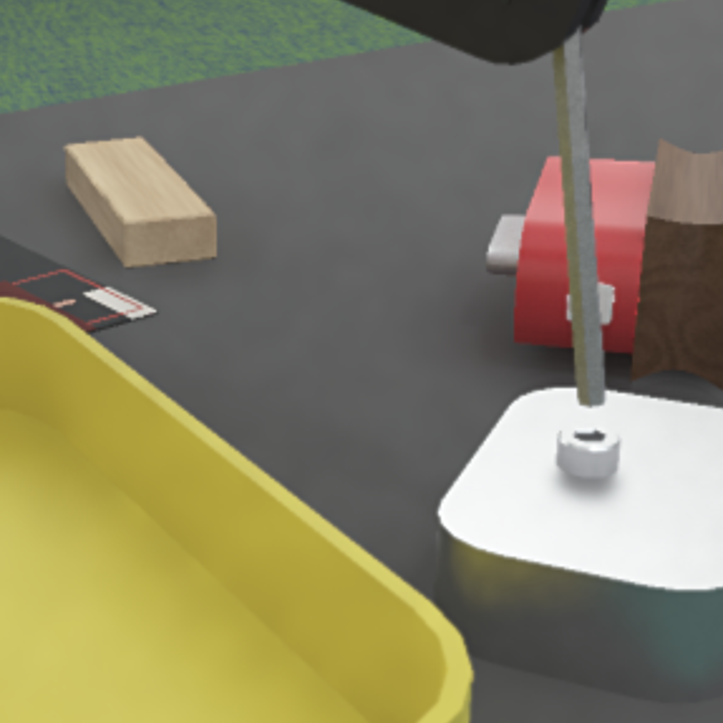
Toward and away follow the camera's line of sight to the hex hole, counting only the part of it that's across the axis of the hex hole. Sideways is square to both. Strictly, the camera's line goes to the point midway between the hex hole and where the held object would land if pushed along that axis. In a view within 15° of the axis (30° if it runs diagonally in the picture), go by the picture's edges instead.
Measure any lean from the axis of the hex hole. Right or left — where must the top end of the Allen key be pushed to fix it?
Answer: It must be pushed to the right.

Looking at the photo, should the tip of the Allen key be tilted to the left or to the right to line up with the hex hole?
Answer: To the left.

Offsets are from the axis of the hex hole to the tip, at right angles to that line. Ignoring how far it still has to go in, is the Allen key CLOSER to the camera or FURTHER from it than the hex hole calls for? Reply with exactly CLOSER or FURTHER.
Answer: CLOSER

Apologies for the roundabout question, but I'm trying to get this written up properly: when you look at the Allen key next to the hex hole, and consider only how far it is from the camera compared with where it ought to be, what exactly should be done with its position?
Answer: Move it farther from the camera

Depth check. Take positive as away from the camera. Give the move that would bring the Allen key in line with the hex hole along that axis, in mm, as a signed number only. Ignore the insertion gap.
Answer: +13

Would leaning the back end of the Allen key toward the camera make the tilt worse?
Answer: No
